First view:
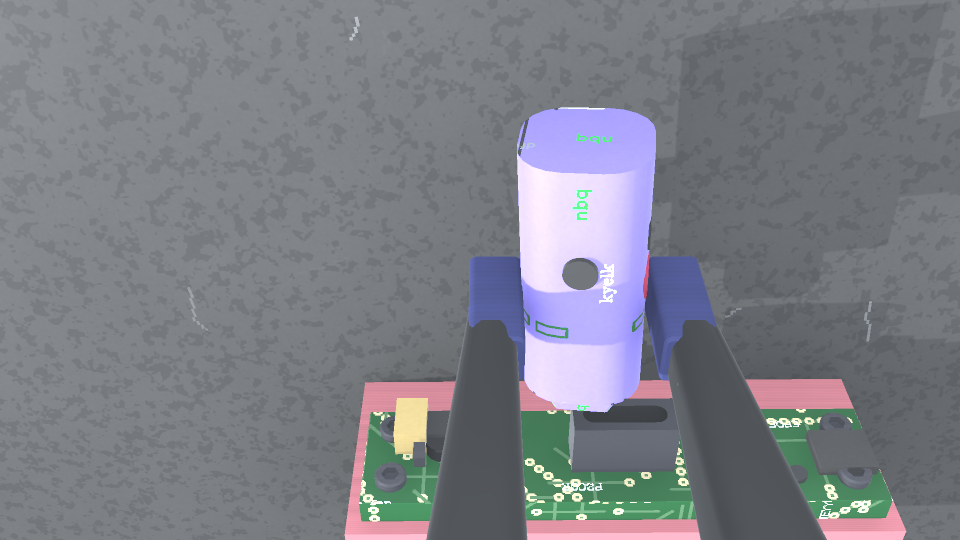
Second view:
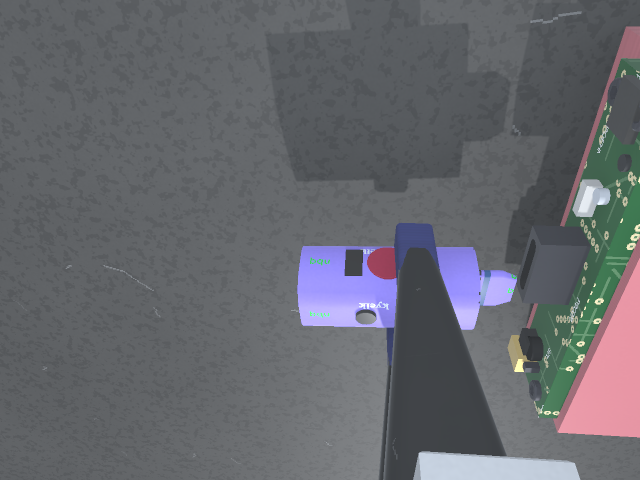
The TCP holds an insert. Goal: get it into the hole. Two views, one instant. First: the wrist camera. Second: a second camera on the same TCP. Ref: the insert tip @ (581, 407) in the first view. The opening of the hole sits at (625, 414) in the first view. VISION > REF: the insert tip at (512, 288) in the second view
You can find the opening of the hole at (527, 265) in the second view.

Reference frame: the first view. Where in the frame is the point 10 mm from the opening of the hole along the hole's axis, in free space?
(630, 375)
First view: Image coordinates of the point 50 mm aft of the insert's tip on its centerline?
(586, 176)
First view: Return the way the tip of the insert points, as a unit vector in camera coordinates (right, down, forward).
[0.05, 0.79, 0.61]
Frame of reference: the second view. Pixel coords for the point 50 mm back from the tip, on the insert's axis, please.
(326, 285)
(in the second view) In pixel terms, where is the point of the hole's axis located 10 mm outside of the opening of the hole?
(487, 263)
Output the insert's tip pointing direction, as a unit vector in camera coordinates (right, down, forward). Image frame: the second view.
[0.99, 0.01, -0.10]
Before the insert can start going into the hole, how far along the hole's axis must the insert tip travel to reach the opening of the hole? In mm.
2.0 mm
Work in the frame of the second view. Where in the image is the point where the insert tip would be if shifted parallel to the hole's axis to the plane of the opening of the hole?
(520, 289)
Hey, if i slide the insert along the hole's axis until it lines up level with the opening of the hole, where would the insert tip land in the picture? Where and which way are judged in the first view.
(581, 414)
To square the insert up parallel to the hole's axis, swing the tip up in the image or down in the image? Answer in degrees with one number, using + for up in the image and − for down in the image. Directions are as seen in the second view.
-1
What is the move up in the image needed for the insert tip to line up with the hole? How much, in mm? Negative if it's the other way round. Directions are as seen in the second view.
6.3
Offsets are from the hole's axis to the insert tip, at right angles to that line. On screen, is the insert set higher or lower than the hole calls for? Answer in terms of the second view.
lower
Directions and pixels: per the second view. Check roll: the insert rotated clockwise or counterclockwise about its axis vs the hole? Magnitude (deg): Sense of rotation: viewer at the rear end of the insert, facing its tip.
clockwise, 9°
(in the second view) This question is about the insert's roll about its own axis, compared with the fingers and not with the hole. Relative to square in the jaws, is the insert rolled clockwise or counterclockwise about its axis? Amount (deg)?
clockwise, 9°
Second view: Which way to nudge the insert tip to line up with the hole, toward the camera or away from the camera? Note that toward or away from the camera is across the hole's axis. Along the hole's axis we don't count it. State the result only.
toward
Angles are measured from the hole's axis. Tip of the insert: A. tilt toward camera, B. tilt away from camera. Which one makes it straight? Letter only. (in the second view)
B
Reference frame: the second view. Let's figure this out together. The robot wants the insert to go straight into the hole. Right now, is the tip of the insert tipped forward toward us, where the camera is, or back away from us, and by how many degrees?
Forward toward us, 2 degrees.
